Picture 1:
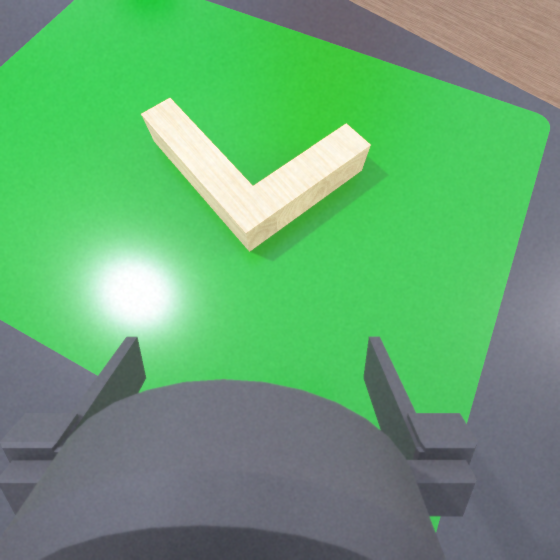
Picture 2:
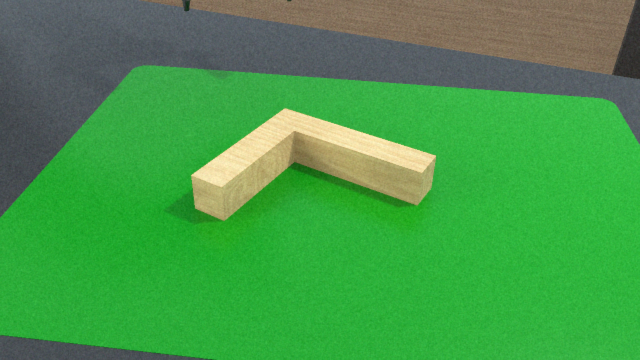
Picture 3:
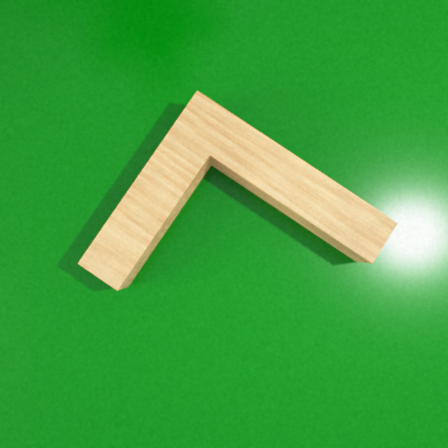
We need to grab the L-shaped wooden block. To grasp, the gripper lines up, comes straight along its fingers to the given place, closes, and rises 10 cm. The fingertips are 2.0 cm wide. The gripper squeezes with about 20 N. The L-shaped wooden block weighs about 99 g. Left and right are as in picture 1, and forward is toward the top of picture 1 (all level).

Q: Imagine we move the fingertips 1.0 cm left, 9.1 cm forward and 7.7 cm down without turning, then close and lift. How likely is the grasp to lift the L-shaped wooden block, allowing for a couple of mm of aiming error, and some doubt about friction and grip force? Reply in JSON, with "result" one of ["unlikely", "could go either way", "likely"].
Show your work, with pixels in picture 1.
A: Open fingertips: (189, 240) and (314, 240)
Their height above the table: 1.3 cm
Way in: clear.
The fingers overlap it by 1.3 cm from their tips.
They meet a corner or a slope.
That's too steep for friction to hold.
Answer: {"result": "unlikely"}

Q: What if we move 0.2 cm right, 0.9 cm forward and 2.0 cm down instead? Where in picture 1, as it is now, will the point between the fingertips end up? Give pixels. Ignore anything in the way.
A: (262, 343)

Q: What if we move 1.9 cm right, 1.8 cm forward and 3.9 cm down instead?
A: (296, 331)

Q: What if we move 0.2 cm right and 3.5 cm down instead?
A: (264, 365)

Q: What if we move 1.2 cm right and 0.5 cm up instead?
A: (284, 355)

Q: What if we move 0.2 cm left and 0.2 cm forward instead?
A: (249, 351)

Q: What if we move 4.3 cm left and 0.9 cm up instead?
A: (138, 353)

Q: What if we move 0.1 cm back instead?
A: (254, 358)

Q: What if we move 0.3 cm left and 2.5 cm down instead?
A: (250, 363)
